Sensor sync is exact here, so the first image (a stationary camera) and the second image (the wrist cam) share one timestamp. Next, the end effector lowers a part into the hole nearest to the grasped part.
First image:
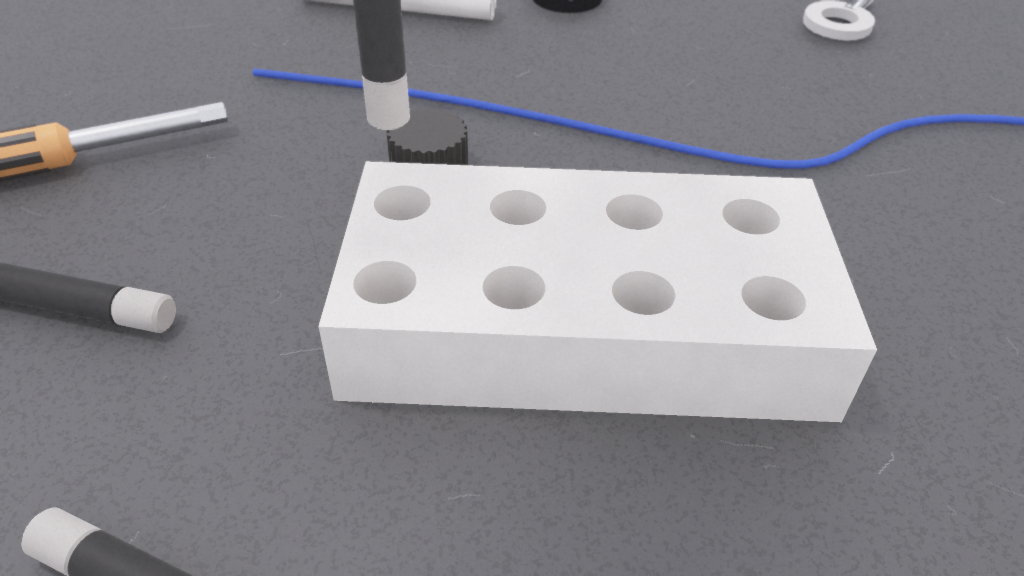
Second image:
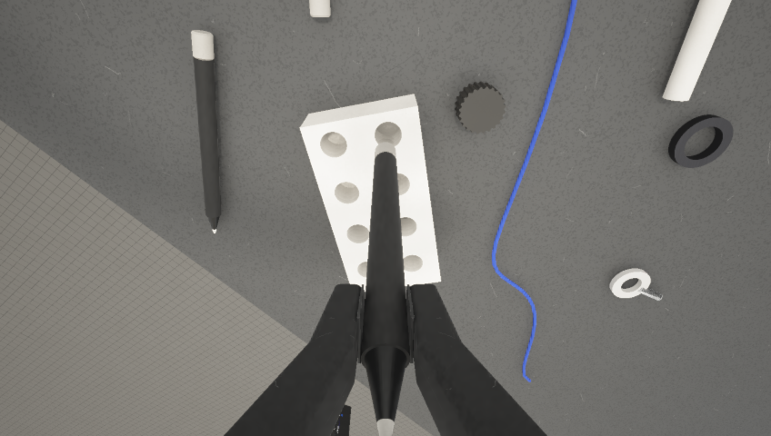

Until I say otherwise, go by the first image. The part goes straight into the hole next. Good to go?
Yes. It's lined up and straight, so guide it straight in.
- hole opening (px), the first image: (402,202)
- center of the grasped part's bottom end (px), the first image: (388,120)
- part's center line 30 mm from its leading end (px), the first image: (378,16)
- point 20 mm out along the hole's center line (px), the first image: (397,146)
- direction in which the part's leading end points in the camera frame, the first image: [-0.02, 0.72, 0.69]
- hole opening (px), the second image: (388,135)
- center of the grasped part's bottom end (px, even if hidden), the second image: (385,151)
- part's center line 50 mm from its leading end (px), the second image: (385,195)
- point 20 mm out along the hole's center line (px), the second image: (388,147)
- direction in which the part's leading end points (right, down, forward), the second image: [0.00, -0.54, 0.84]
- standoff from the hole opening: 29 mm
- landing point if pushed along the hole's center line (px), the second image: (385,133)
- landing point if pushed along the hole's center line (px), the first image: (397,205)
